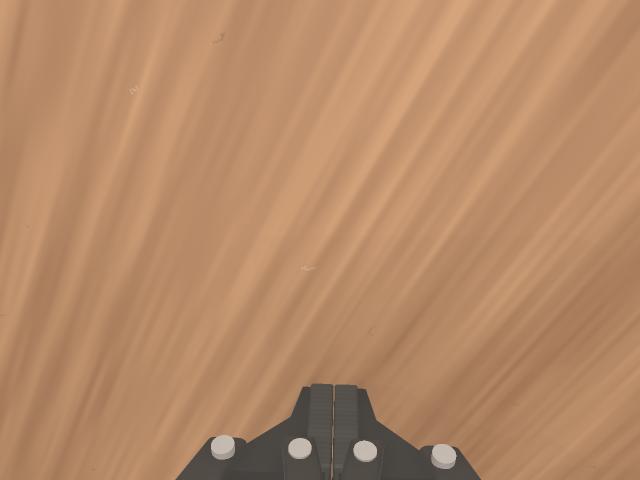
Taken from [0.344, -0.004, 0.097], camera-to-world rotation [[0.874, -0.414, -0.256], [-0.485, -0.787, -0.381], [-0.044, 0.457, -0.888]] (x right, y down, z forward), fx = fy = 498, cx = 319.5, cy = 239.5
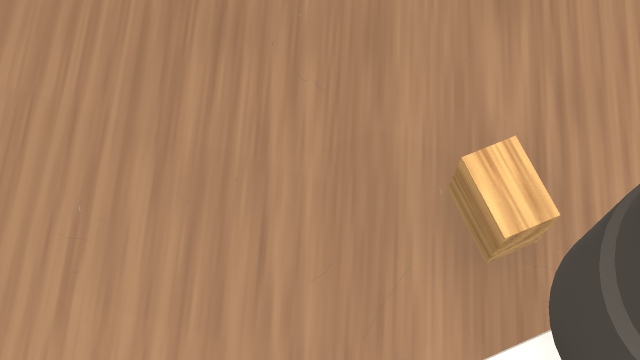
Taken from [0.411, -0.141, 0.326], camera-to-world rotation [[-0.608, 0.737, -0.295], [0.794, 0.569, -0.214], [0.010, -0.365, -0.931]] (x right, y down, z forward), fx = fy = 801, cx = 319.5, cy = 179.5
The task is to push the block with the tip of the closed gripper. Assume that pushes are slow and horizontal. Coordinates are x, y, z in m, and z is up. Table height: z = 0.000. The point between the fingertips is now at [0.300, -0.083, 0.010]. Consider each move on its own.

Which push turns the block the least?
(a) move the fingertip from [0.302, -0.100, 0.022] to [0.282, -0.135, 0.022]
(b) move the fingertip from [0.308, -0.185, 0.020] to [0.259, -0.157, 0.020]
(a)
